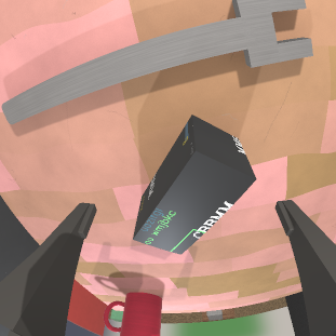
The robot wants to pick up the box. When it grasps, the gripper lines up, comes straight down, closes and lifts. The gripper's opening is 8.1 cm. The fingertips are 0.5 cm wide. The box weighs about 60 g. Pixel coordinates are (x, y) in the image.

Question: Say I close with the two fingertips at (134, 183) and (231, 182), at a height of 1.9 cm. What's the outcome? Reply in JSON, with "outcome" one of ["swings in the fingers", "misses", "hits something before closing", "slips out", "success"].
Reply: {"outcome": "success"}
